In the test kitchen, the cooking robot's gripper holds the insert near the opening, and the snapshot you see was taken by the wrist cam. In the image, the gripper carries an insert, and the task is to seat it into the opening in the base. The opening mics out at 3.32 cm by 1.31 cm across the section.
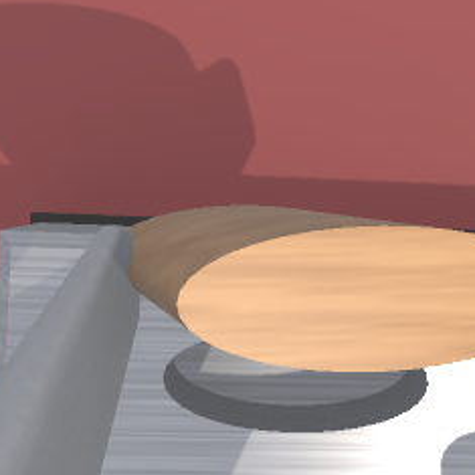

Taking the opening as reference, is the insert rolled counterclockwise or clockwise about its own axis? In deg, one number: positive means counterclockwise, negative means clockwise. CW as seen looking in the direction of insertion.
2.5
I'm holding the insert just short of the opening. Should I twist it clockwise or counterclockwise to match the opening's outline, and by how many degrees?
Clockwise, 2.5 degrees.
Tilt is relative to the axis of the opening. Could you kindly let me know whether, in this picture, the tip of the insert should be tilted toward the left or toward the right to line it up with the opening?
The tip should be tilted toward the right.
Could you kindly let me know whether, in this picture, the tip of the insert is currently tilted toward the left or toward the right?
The tip is tilted toward the left.
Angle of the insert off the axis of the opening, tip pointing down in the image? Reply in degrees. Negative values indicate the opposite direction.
-0.7
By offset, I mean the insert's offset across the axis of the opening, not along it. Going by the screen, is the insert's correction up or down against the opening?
The correction is down on the screen.
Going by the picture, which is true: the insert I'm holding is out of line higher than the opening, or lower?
higher
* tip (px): [241, 253]
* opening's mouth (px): [297, 380]
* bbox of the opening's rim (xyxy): [165, 328, 425, 432]
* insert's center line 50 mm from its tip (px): [349, 288]
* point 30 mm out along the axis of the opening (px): [306, 419]
